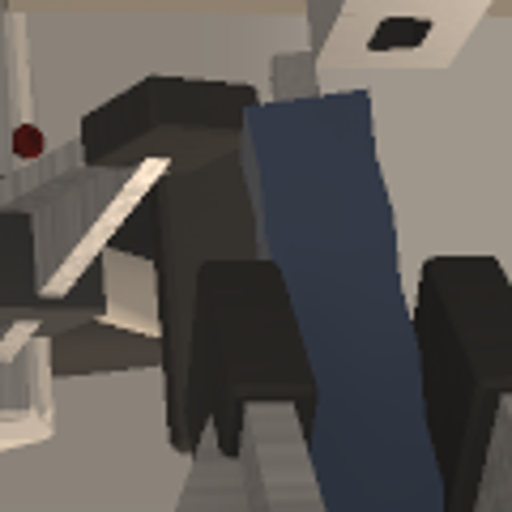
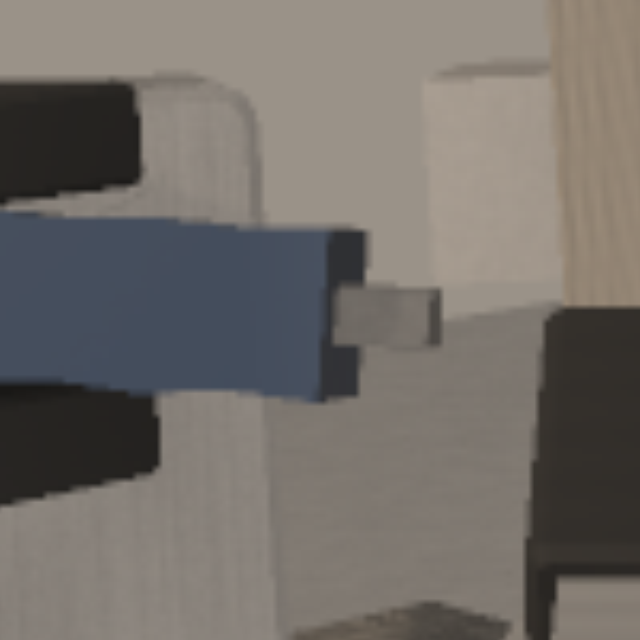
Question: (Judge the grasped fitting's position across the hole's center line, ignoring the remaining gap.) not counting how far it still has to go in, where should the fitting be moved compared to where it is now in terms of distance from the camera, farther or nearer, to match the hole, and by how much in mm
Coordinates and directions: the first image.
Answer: nearer, 3 mm
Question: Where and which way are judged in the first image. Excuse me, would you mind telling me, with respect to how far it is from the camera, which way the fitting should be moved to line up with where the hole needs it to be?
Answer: Nearer the camera
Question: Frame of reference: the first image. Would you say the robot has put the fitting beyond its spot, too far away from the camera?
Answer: Yes
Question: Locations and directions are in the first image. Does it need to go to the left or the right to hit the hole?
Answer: right
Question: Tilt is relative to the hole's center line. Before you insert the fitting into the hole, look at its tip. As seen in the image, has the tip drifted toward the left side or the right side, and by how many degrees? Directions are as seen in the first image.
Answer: The left side, 5 degrees
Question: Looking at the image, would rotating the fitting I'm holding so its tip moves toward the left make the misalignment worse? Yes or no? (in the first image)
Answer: Yes
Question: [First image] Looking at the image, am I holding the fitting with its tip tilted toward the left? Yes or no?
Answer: Yes
